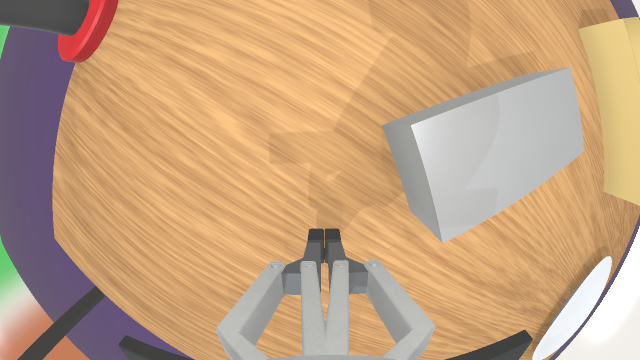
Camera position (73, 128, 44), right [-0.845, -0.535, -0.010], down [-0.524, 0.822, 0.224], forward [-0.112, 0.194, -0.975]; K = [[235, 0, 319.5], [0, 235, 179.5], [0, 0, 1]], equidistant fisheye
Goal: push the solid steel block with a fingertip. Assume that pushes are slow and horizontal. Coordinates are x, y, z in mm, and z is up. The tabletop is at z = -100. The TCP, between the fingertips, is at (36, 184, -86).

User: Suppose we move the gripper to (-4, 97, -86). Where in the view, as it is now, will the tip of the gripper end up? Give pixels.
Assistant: (453, 157)

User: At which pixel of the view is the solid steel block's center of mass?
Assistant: (501, 136)

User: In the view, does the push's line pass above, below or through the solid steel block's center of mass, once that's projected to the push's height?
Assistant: Through it

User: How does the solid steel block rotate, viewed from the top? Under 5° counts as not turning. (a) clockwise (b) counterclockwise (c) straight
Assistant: c
